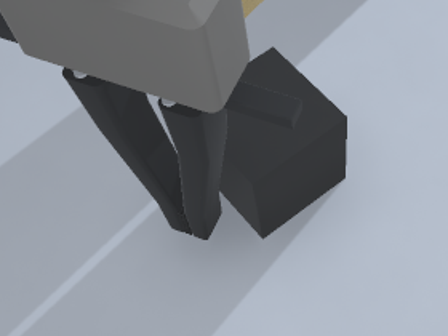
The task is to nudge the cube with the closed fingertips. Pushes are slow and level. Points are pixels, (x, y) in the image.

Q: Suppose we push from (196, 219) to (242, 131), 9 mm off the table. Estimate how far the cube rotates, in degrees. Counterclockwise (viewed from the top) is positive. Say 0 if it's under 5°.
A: -30
